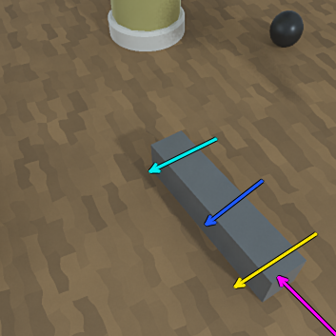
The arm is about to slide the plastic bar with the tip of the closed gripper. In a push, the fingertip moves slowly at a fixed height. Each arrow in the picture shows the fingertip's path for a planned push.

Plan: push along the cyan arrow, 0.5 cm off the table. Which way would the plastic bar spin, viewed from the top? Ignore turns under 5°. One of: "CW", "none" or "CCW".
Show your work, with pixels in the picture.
The push goes from (215, 139) to (150, 171).
In the picture, it goes mostly left.
The center of mass is at (218, 209). Projected to the push's height, it's at (216, 217).
The push's line passes above the center of mass.
Pushing left, above the center of mass, turns it counterclockwise.
Answer: CCW
